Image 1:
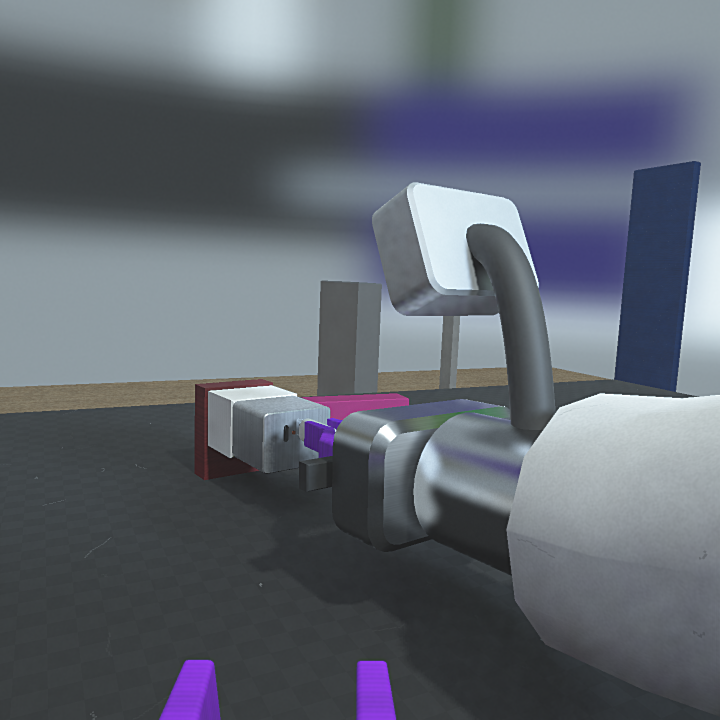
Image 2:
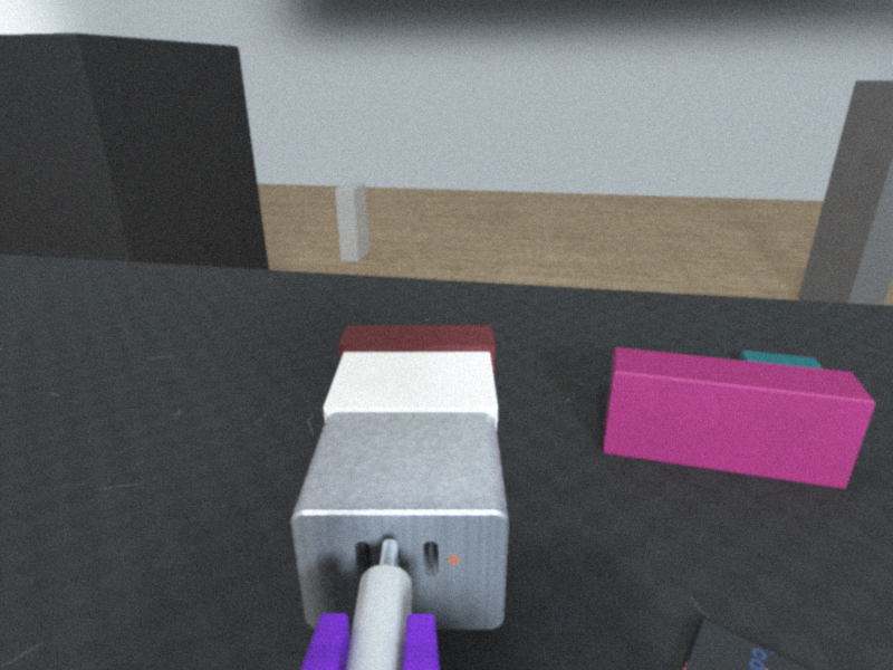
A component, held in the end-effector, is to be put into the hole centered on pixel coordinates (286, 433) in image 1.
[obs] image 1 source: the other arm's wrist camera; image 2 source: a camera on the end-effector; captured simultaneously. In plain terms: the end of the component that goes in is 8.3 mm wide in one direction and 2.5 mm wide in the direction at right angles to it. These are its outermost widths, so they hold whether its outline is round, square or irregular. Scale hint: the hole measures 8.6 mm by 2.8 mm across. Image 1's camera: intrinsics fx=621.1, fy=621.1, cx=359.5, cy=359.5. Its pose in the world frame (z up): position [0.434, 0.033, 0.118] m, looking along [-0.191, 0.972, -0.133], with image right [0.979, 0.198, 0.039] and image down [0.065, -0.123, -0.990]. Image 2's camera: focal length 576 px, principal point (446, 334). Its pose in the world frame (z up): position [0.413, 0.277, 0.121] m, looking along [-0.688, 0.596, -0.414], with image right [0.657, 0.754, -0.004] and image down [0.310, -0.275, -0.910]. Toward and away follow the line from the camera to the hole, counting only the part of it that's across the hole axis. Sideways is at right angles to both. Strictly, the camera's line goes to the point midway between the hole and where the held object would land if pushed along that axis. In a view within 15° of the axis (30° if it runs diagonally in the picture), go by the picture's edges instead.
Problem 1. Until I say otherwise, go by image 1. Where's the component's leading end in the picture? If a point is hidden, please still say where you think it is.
(298, 426)
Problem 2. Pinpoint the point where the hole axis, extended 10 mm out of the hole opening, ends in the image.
(296, 438)
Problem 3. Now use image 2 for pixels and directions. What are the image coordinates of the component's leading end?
(390, 555)
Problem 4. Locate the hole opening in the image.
(363, 559)
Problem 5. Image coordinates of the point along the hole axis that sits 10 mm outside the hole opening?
(355, 604)
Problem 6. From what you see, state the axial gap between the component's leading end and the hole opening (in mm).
2.5
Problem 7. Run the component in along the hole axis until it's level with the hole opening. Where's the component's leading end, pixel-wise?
(391, 545)
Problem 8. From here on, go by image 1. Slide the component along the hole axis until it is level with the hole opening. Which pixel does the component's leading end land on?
(295, 425)
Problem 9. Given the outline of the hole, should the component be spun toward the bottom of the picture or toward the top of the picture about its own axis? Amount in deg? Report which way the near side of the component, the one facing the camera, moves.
0.3 deg down
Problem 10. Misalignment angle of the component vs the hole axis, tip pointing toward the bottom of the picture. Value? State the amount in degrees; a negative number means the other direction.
0.0
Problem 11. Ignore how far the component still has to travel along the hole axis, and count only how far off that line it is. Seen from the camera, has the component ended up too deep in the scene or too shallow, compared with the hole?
Too deep
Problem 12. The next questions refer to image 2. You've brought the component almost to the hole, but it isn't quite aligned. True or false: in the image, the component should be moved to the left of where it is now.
True
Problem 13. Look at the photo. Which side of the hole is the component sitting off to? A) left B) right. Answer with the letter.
B
